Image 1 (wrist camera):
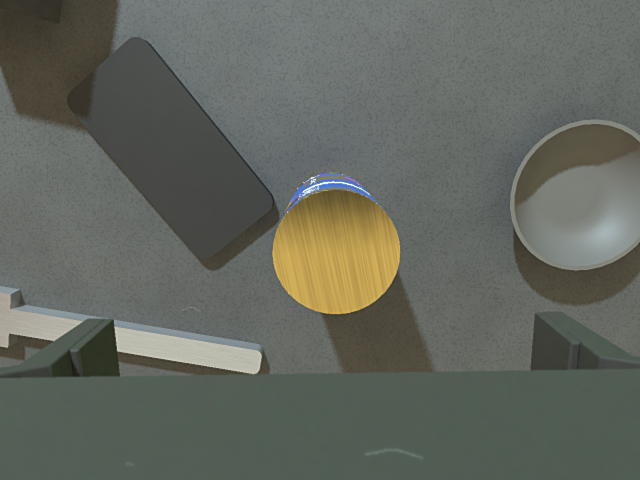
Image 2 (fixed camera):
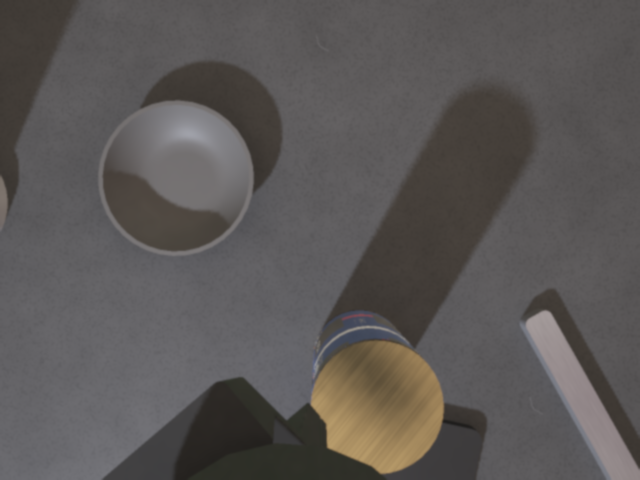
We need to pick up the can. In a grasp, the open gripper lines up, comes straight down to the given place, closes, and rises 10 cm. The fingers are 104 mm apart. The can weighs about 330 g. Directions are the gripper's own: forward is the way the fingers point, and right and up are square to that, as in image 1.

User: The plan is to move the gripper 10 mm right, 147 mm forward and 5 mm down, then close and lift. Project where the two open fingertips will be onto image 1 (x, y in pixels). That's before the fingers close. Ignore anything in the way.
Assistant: [245, 245] and [434, 242]

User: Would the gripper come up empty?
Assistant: No.

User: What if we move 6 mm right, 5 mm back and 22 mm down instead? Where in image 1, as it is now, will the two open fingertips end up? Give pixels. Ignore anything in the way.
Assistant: [144, 444] and [556, 438]
